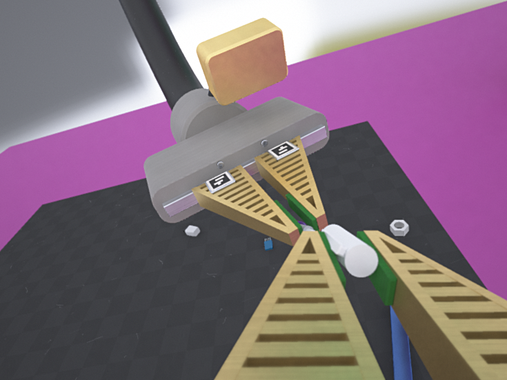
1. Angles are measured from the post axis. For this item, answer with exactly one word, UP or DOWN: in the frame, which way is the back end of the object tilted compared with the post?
DOWN
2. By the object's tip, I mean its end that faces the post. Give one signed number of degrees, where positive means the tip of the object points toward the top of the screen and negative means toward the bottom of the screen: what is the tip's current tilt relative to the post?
9
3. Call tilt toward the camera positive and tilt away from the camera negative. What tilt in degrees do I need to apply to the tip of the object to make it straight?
+7°
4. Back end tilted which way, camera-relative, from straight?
Toward the camera.
